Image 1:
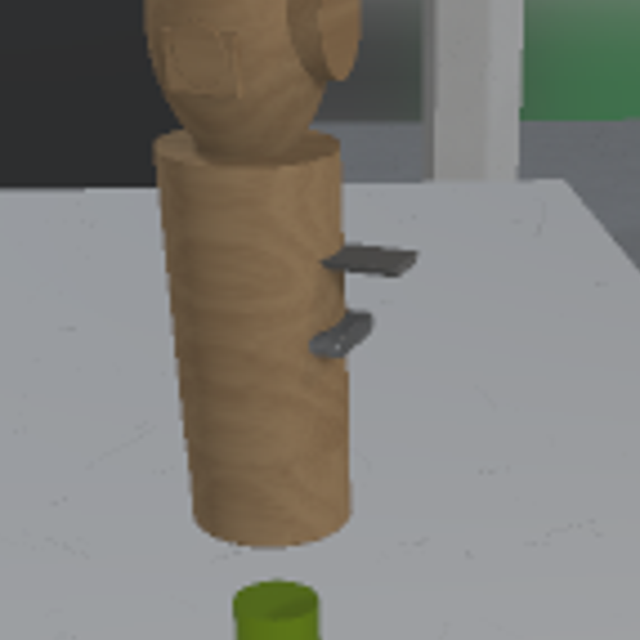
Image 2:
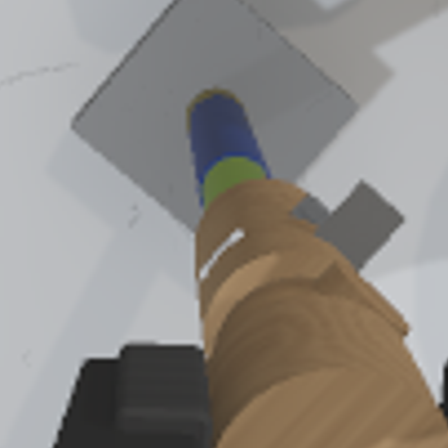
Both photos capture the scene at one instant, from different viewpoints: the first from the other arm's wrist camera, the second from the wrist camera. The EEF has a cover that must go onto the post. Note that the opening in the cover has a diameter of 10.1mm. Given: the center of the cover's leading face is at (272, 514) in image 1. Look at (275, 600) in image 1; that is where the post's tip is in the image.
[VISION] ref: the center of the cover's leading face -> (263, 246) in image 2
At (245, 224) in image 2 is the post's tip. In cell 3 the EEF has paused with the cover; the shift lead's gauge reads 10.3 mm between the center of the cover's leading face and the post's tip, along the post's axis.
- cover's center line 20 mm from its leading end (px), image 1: (259, 312)
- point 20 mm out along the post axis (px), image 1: (263, 415)
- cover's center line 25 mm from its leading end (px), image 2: (282, 308)
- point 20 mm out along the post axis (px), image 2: (257, 267)
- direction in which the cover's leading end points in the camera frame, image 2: [0.05, -0.28, 0.96]
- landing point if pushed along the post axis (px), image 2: (256, 225)
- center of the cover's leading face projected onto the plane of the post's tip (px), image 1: (279, 606)
